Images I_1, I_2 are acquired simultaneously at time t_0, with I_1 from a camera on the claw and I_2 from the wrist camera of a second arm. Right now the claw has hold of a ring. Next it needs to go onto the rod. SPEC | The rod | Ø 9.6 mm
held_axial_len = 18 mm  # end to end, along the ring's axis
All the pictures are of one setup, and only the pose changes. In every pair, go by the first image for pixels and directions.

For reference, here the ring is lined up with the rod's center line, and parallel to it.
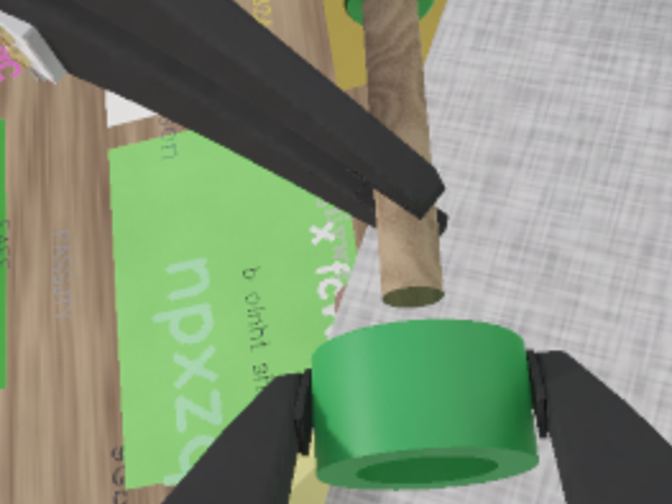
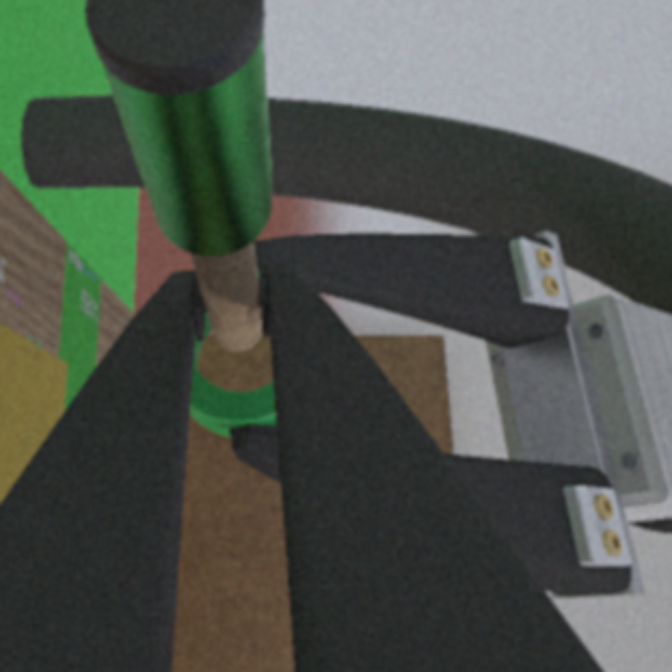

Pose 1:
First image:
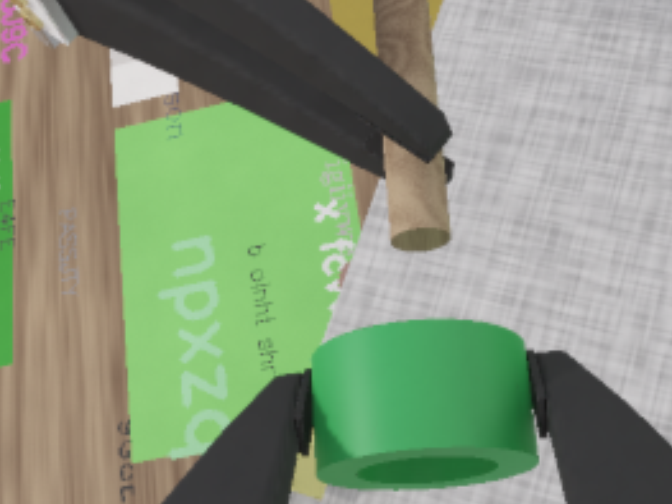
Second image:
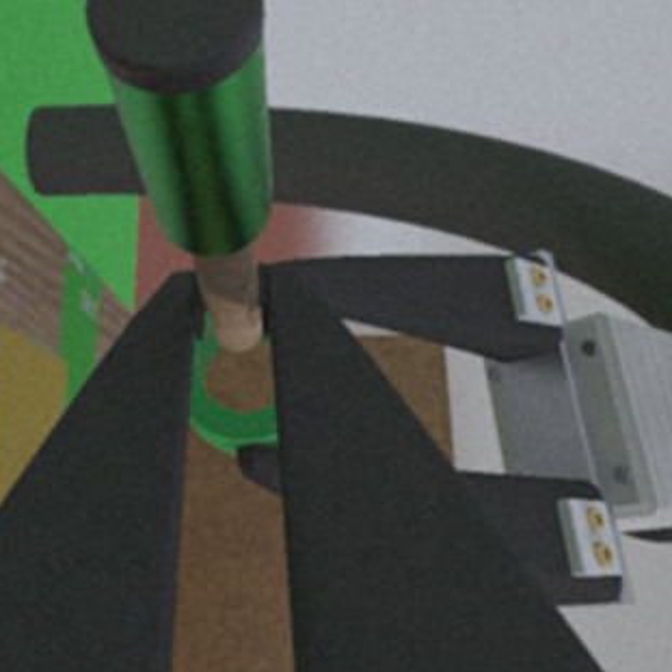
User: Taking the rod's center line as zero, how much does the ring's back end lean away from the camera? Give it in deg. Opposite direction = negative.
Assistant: 0
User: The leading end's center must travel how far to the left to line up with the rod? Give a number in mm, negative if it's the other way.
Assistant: -2
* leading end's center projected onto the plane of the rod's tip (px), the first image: [408, 240]

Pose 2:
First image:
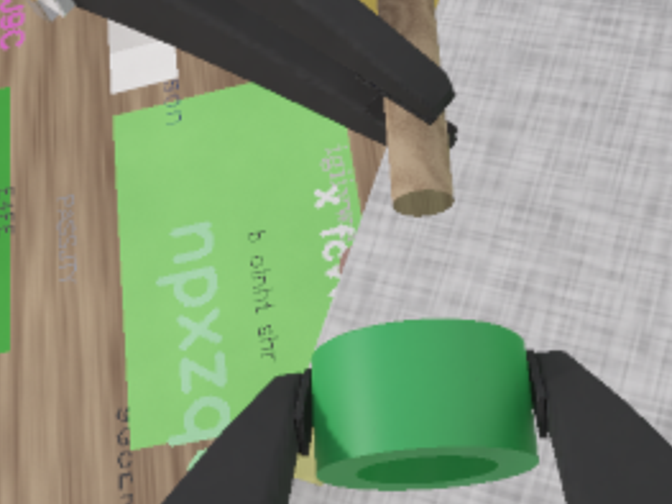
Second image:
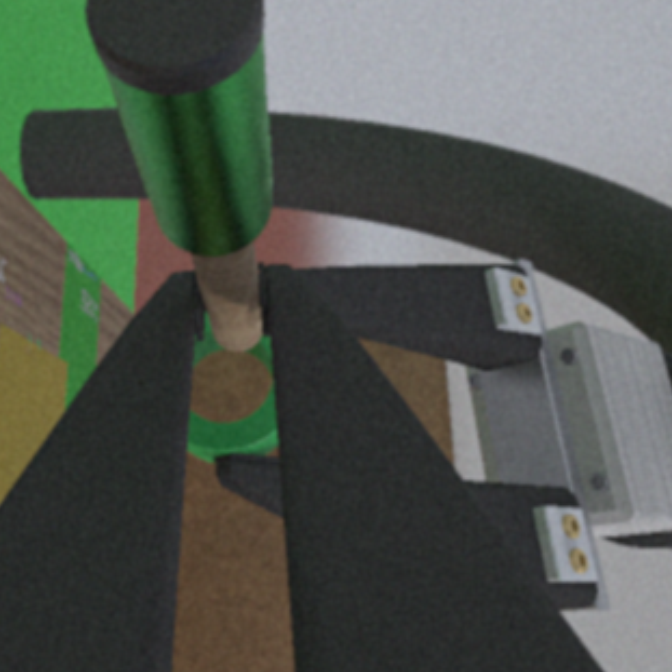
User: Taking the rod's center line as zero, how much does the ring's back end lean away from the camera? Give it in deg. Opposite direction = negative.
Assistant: 0
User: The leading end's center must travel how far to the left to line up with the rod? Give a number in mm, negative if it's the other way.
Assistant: -3
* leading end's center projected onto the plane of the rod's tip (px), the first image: [406, 217]

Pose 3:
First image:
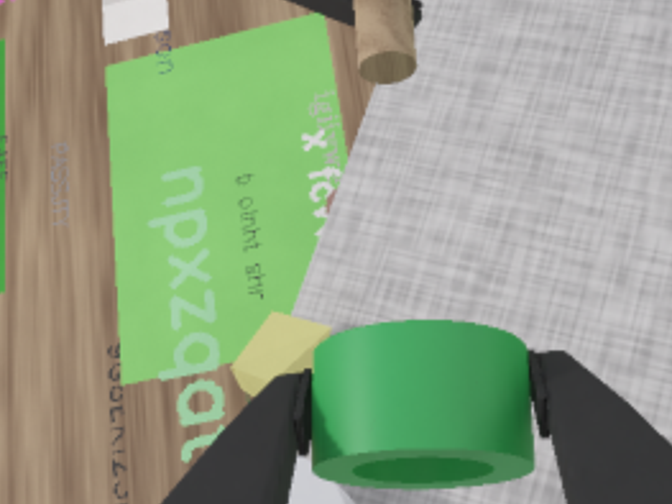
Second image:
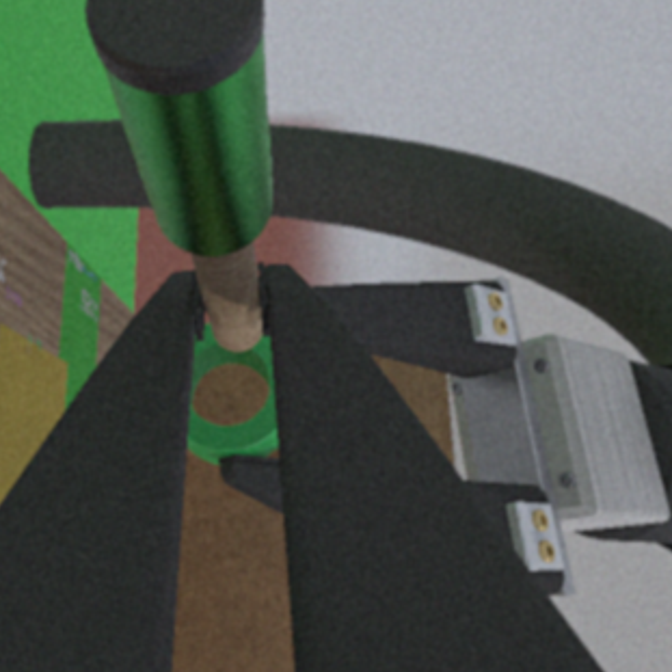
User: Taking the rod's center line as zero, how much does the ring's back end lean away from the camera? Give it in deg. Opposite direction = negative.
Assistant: 0
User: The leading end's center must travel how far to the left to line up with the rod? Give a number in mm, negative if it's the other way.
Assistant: 1
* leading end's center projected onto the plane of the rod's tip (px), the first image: [397, 84]

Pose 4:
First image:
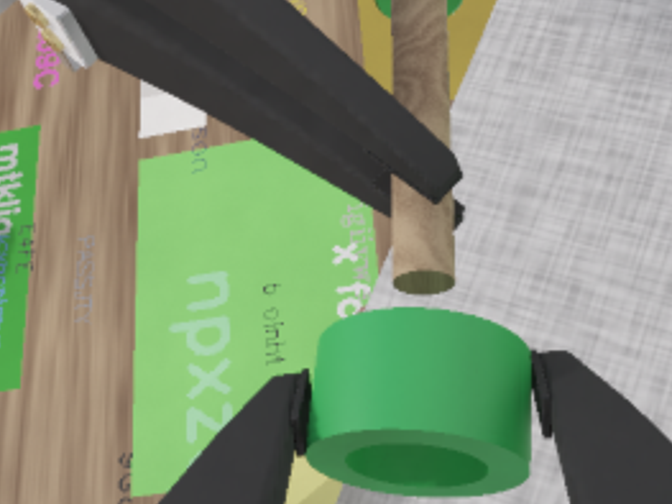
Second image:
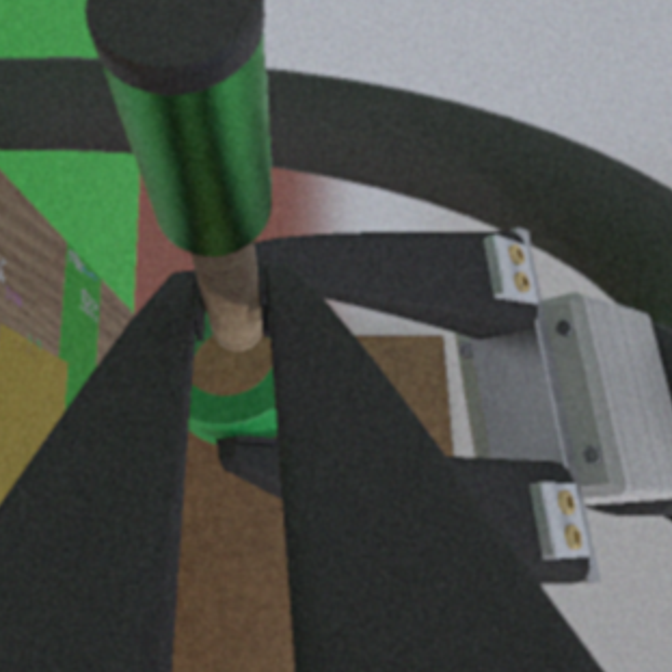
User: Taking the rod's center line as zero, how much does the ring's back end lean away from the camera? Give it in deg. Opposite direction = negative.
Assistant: -3
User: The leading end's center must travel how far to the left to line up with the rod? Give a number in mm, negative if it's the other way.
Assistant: 0
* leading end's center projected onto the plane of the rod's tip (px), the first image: [422, 290]

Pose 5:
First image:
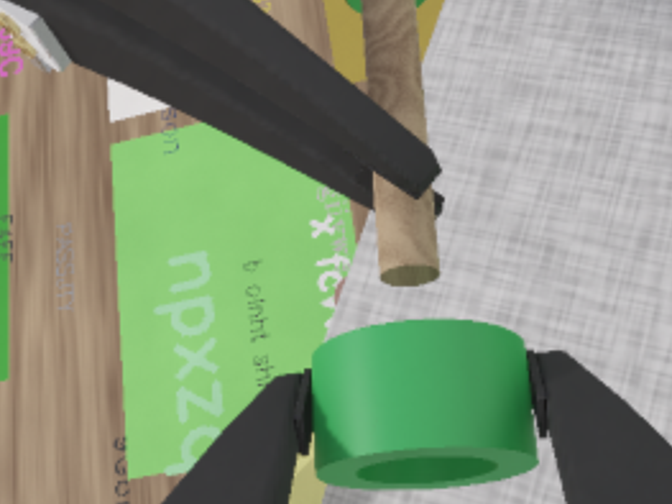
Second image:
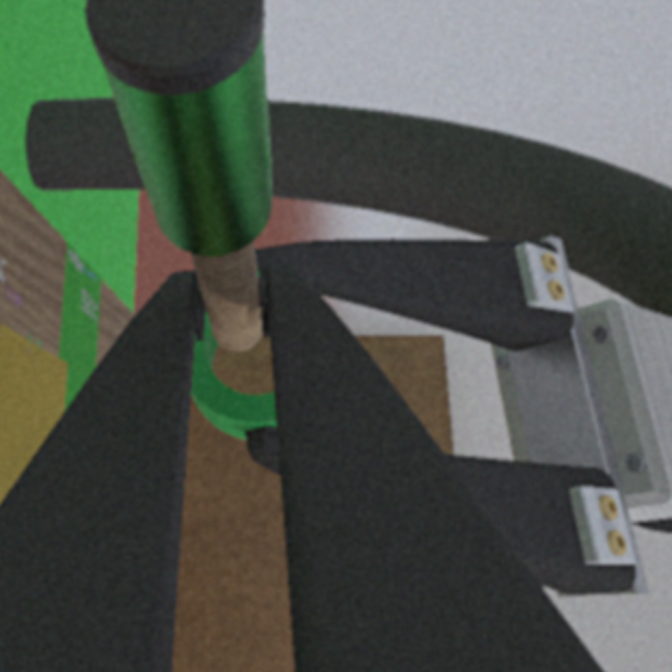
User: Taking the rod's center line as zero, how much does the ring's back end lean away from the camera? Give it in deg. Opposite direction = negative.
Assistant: 0
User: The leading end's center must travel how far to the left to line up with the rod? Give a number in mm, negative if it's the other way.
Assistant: 0
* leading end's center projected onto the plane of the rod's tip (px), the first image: [410, 269]
